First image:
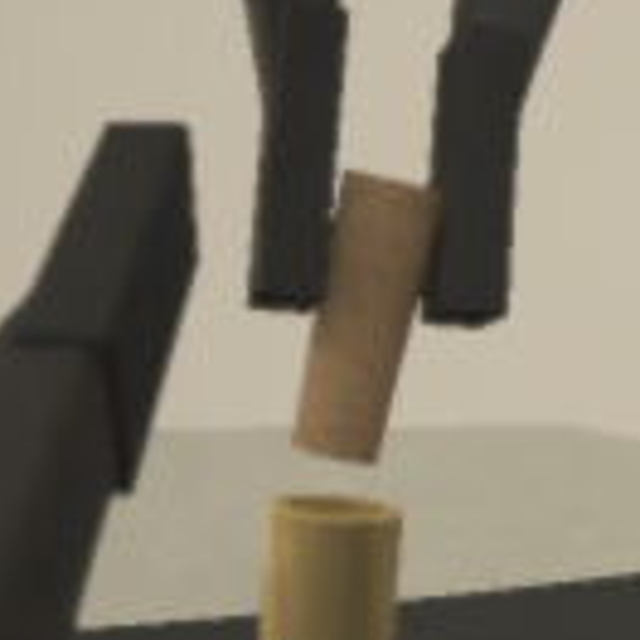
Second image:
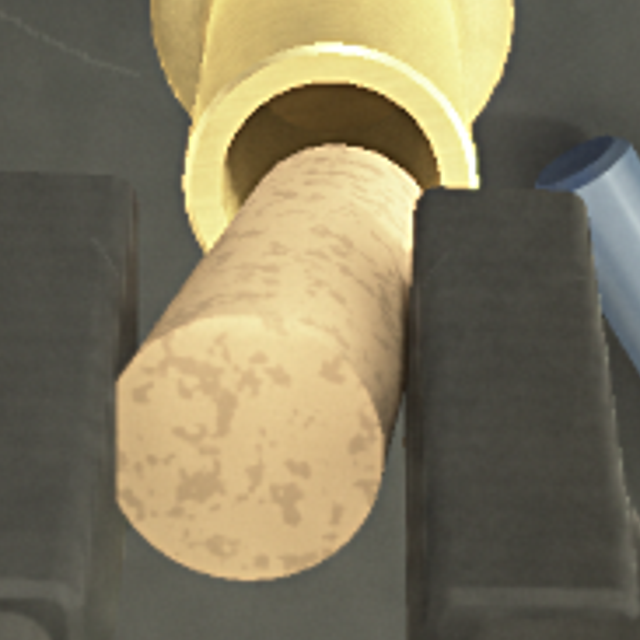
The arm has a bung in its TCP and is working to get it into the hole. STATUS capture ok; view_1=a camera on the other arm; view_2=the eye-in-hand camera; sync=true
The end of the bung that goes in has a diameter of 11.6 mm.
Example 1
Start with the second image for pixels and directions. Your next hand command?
Swing the bung's rear end 7 degrees right, pivoting on its tip. Shift the bung 1.1 mm toward the camera. Then guide it straight in.
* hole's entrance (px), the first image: (335, 506)
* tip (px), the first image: (334, 453)
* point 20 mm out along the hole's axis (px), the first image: (348, 337)
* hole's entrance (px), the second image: (331, 187)
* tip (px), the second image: (339, 239)
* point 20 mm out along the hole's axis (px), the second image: (330, 303)
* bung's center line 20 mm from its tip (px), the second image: (285, 356)
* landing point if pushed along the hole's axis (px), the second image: (339, 206)
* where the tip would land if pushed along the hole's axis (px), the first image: (330, 504)
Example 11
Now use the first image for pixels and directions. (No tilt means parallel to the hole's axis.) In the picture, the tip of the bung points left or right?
left
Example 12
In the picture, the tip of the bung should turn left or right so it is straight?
right
